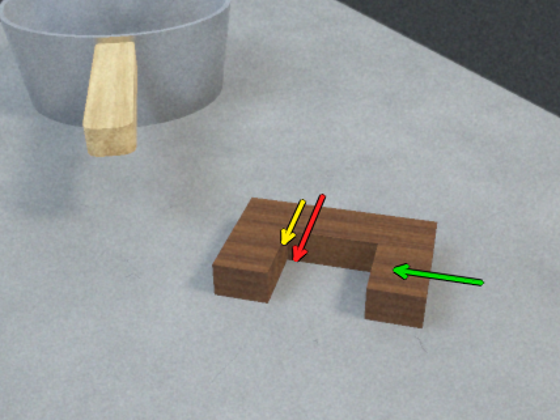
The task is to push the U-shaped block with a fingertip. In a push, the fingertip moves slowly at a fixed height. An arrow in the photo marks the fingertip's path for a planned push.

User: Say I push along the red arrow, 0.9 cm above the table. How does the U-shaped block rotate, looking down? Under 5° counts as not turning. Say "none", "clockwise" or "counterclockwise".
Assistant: counterclockwise
